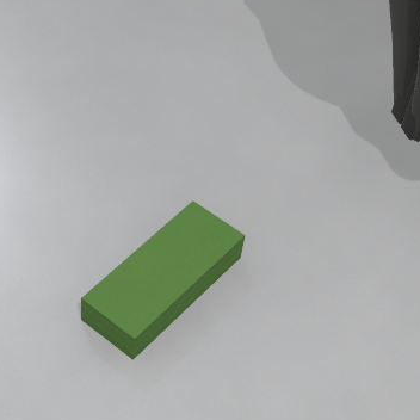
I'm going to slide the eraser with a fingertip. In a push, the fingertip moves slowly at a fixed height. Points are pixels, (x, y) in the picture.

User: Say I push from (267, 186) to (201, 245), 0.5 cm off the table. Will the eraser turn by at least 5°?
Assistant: No.
